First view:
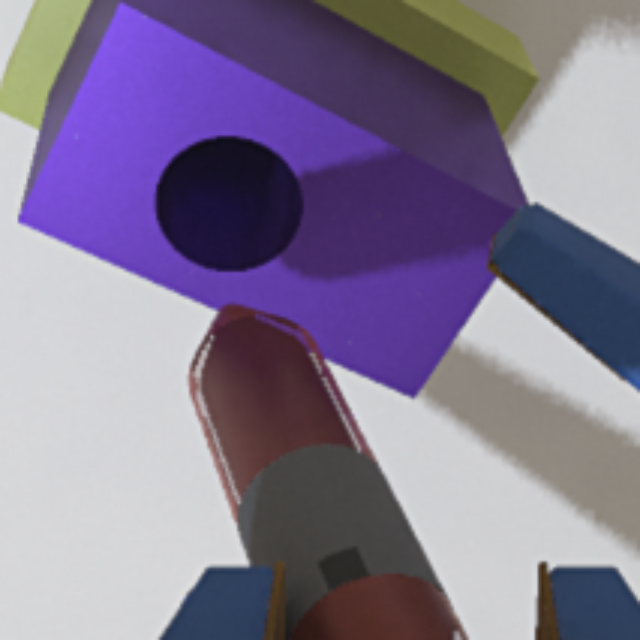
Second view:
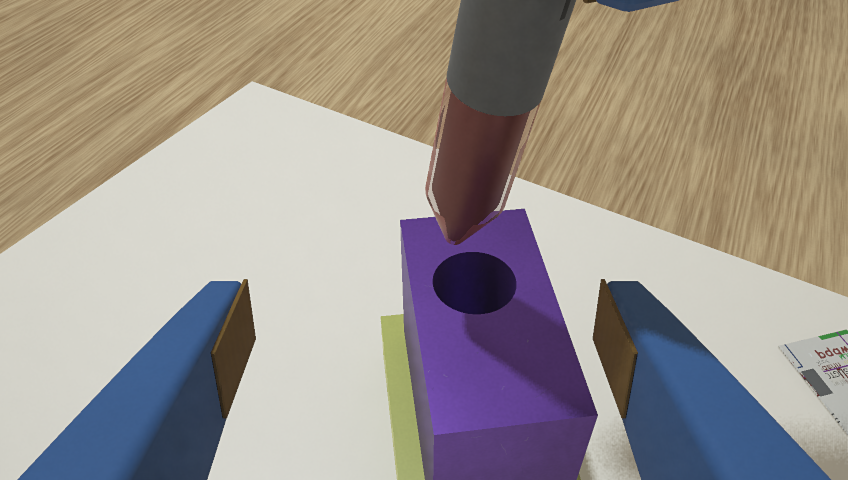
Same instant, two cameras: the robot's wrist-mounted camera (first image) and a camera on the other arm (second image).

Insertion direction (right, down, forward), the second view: [0.00, 0.71, 0.70]
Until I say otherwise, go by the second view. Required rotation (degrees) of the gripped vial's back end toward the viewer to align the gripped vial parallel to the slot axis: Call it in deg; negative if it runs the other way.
-8
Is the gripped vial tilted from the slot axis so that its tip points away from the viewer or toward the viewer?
Away
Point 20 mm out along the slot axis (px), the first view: (231, 276)
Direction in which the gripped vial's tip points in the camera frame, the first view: [-0.30, -0.56, 0.77]
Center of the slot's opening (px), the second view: (474, 281)
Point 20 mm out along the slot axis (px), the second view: (479, 220)
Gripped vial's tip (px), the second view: (454, 237)
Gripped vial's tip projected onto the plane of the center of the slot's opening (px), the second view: (451, 293)
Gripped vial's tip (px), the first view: (231, 317)
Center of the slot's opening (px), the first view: (229, 206)
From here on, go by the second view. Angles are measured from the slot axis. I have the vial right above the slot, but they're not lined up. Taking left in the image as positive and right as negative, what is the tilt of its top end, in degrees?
-8°
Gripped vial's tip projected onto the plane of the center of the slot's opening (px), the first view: (229, 250)
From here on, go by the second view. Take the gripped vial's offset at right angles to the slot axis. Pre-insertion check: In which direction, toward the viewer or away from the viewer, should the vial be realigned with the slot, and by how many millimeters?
Away from the viewer, 4.2 mm
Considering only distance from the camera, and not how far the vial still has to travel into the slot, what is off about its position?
It is too close to the camera
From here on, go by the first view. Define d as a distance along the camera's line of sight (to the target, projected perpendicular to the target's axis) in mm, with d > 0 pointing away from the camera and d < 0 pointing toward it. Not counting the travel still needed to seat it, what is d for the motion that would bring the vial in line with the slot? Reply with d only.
-6.6
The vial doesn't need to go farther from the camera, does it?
No, it doesn't.
